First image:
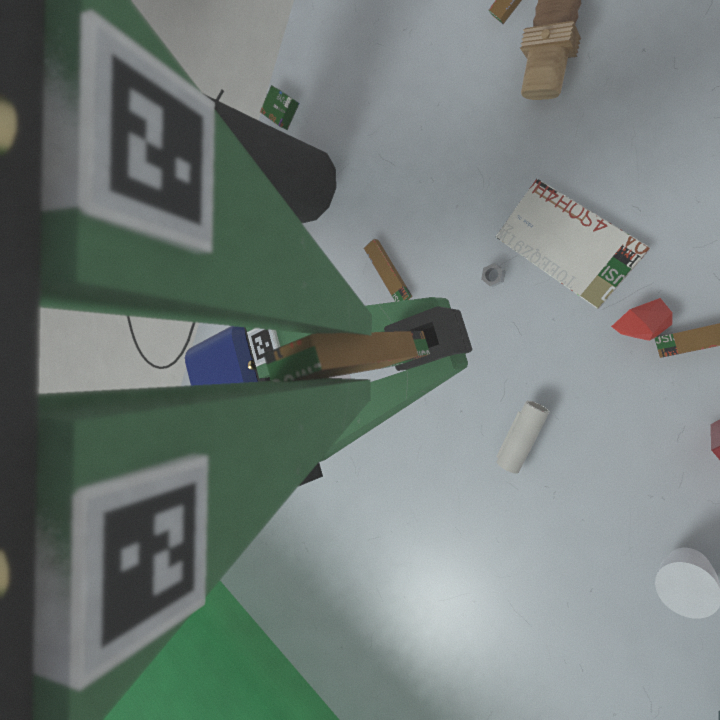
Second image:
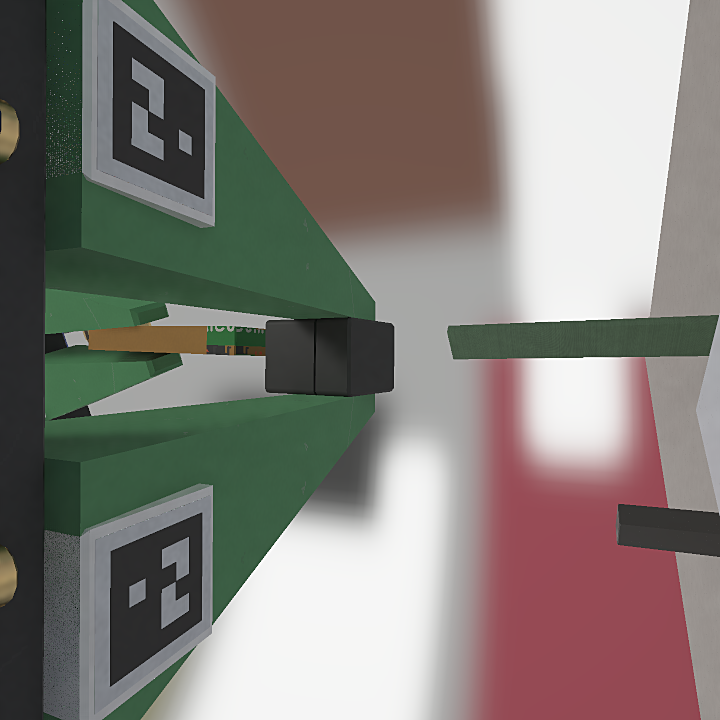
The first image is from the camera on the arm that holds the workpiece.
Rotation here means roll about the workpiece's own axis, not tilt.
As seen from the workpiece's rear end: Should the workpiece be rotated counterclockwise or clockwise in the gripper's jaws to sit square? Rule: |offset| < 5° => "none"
clockwise
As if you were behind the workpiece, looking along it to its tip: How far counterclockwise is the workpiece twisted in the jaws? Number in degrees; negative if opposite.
+19
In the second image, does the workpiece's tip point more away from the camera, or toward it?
toward
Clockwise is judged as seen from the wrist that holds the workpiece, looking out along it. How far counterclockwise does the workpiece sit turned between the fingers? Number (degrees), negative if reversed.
+19
